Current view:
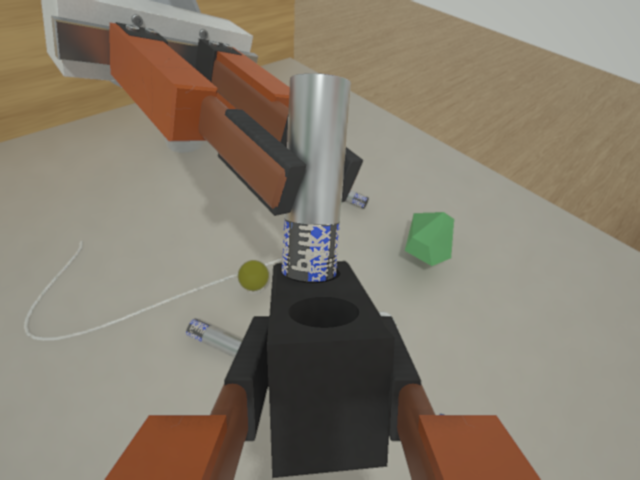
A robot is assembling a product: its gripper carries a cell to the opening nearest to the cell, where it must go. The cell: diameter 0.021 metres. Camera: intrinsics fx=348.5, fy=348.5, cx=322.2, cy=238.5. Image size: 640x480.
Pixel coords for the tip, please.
[308, 272]

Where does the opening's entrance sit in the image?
[313, 273]

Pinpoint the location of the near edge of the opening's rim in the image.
[313, 282]

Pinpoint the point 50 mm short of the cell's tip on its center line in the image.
[316, 140]

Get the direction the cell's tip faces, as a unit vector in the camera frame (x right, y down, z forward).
[-0.07, 0.97, 0.24]

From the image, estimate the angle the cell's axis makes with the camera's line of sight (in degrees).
70.6°

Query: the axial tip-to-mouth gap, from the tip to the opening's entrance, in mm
1 mm

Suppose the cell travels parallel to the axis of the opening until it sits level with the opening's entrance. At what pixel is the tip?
[308, 275]

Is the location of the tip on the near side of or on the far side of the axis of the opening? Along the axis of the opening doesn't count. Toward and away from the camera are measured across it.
Near side

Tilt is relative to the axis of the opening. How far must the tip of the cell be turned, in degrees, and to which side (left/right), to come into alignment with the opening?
3.6 degrees, right

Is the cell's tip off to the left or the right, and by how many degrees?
The left, 3.6°

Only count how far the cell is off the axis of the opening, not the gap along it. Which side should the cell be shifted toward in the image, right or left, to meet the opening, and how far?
Right, 2 mm
